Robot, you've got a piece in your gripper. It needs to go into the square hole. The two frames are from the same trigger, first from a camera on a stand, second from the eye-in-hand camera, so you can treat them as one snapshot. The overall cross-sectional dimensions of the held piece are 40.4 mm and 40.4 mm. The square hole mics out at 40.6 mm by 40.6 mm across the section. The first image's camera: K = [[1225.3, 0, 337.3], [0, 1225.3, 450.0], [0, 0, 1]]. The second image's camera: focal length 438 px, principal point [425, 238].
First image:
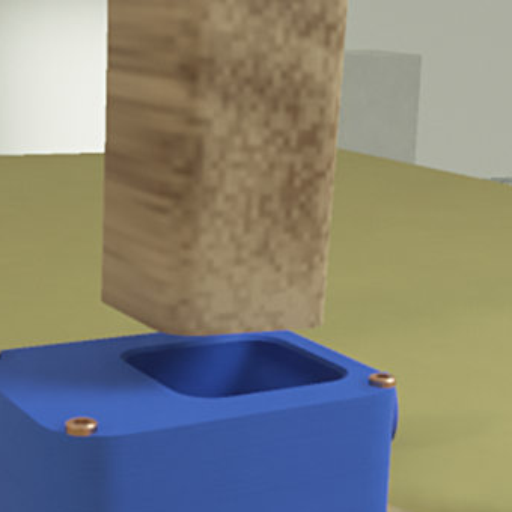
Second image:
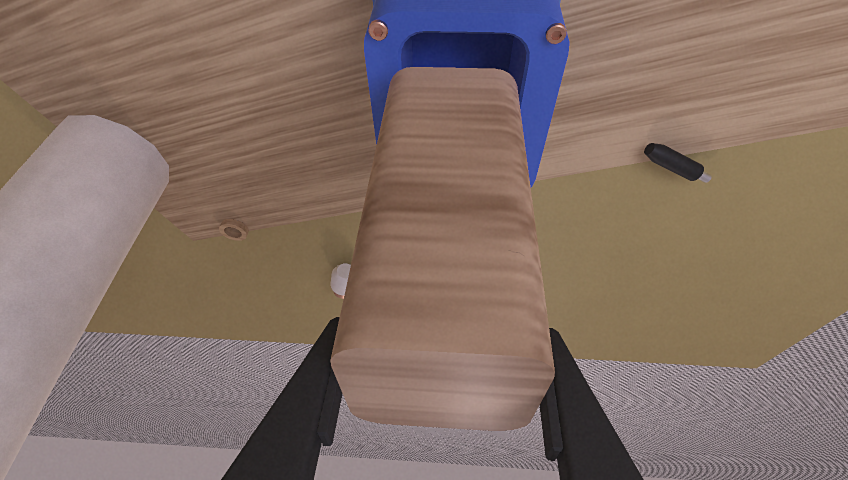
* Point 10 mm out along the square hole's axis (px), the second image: [460, 110]
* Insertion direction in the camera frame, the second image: [0.06, -0.79, 0.61]
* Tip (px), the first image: [211, 310]
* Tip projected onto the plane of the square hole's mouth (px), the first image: [210, 362]
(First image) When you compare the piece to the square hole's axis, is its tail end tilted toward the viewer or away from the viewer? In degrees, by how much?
Away, 1°
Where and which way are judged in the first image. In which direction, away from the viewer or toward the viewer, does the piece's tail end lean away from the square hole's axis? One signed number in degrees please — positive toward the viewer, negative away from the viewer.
-1
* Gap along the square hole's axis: 12 mm
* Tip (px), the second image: [451, 124]
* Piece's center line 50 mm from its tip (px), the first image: [222, 76]
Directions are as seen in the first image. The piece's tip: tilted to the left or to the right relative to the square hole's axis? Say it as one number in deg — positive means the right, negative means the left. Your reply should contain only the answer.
-2
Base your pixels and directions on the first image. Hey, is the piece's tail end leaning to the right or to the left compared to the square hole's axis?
Right
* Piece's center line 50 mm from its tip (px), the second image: [446, 237]
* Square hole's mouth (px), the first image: [233, 363]
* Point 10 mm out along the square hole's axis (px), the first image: [234, 320]
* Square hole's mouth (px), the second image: [461, 92]
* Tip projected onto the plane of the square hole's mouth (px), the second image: [452, 102]
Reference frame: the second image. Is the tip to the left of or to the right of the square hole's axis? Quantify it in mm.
Left, 3 mm
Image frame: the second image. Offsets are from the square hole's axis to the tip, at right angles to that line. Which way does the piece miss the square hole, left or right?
left
